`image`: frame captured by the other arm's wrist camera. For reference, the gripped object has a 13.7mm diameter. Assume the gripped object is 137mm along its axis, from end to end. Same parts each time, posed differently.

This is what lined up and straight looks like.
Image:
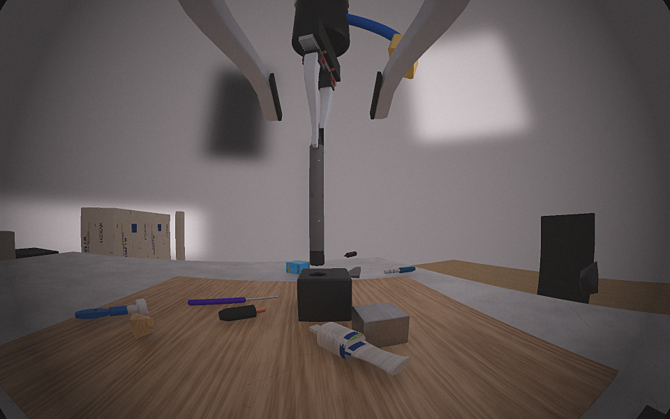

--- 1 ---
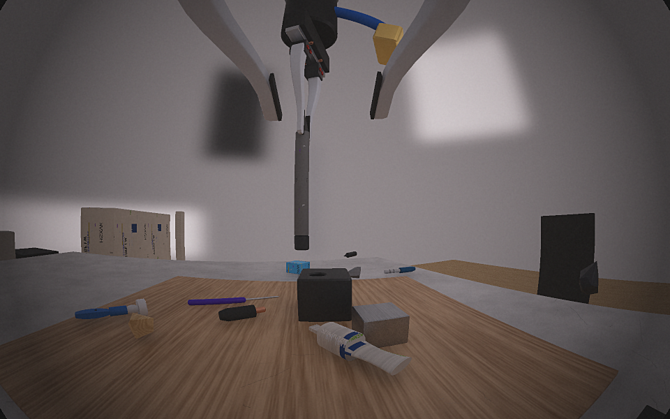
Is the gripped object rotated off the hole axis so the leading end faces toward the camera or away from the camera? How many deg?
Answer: 0°
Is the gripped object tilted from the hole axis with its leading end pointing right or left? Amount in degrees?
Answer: 0°
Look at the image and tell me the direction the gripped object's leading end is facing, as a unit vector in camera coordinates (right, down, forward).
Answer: [0.01, 1.00, -0.06]
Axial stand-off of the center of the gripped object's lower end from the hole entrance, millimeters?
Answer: 23 mm

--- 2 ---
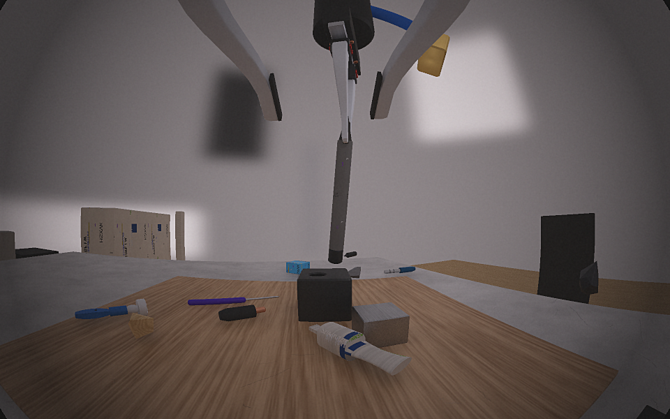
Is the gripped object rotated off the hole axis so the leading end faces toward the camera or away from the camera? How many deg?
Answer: Away, 14°
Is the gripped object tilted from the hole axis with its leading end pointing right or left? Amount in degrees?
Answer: Left, 4°
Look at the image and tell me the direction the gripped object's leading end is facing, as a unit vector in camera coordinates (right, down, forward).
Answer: [-0.08, 0.98, 0.18]
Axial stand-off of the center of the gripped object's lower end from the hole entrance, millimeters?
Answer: 11 mm

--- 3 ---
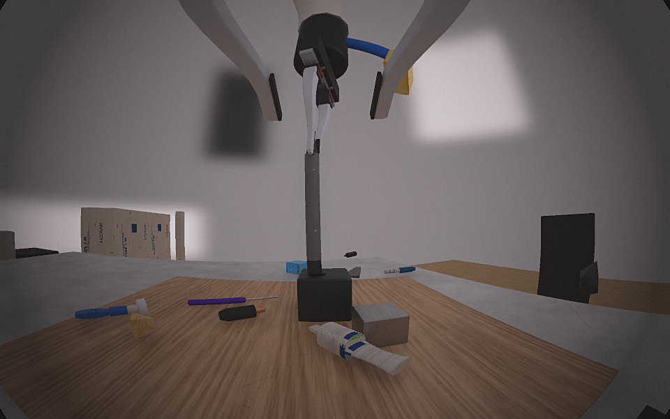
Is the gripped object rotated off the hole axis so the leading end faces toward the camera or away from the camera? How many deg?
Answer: Away, 1°
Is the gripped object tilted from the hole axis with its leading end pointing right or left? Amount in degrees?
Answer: Right, 1°
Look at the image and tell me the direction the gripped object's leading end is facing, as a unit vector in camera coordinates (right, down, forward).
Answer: [0.02, 1.00, -0.04]
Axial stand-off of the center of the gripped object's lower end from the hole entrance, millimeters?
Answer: 0 mm
